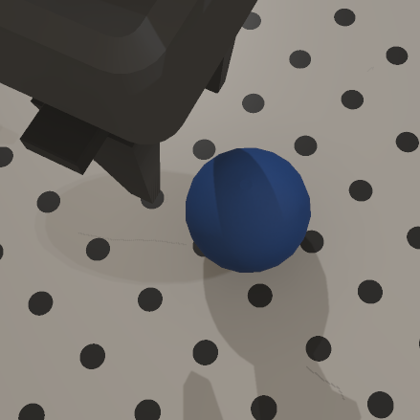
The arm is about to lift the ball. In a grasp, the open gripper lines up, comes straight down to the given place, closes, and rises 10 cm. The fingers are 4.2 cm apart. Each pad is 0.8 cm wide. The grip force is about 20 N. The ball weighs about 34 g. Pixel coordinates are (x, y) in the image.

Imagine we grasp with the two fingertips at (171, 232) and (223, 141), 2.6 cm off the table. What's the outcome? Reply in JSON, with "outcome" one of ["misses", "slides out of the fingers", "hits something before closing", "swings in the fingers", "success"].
{"outcome": "slides out of the fingers"}
